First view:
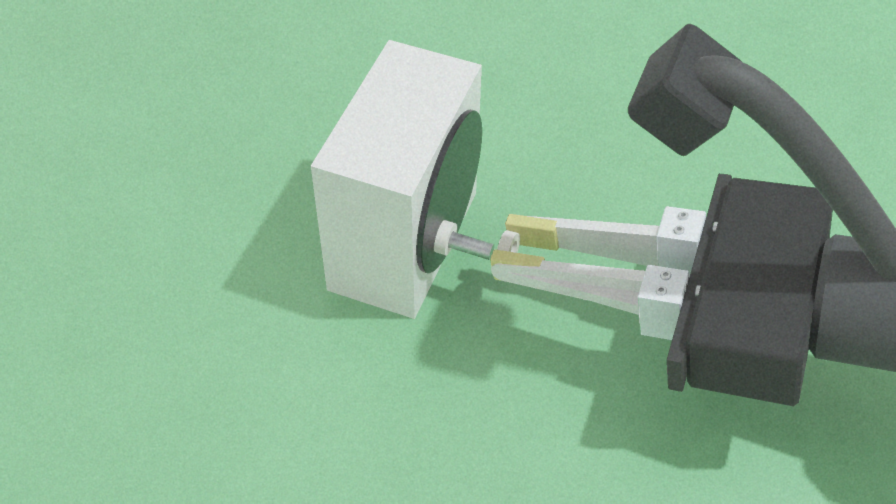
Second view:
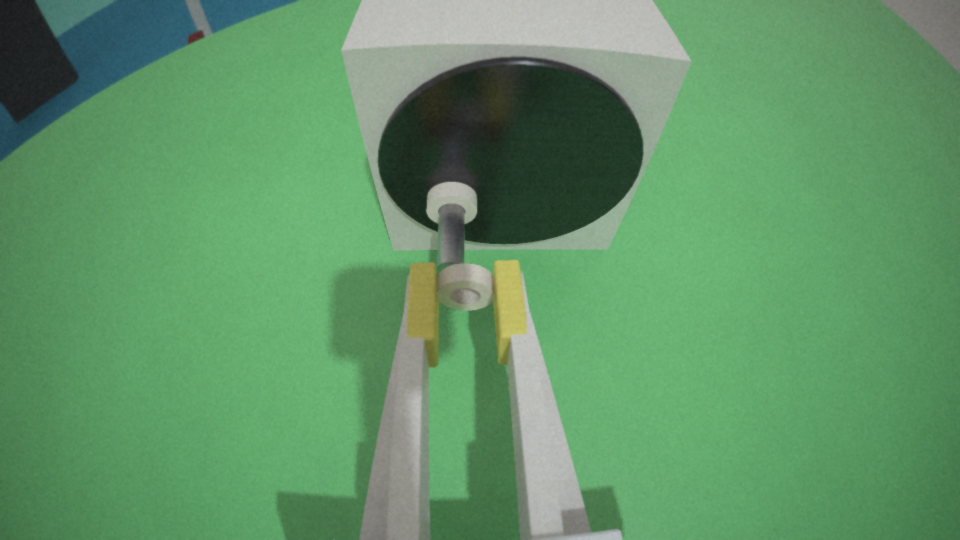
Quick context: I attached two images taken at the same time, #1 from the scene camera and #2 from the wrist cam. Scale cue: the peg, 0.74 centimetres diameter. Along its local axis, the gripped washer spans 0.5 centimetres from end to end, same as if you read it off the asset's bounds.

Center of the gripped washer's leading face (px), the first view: (502, 246)
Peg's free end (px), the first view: (491, 252)
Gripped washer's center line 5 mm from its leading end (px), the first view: (513, 249)
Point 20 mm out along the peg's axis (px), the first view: (535, 265)
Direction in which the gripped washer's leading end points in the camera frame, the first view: [-0.92, -0.25, 0.31]
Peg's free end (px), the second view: (450, 268)
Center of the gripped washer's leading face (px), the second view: (466, 278)
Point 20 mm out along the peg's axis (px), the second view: (449, 339)
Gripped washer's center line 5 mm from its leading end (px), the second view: (465, 295)
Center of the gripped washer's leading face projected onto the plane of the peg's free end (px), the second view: (466, 267)
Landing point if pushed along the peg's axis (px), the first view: (495, 244)
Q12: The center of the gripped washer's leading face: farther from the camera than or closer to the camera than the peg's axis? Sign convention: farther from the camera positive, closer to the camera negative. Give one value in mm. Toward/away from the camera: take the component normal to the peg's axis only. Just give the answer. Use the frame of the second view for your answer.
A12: -1
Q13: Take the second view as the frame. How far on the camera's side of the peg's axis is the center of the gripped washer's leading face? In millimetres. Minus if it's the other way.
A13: +1
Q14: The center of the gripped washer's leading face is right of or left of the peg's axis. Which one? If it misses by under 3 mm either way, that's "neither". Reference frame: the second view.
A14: Right
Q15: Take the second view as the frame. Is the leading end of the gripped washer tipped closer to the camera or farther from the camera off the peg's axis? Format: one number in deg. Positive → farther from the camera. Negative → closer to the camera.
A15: +6
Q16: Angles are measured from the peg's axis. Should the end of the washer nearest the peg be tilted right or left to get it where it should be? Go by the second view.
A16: left
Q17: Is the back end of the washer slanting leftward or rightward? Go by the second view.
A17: It slants leftward.
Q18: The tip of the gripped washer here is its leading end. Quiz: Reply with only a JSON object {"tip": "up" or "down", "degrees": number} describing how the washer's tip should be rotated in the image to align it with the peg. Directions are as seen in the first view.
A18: {"tip": "up", "degrees": 2}
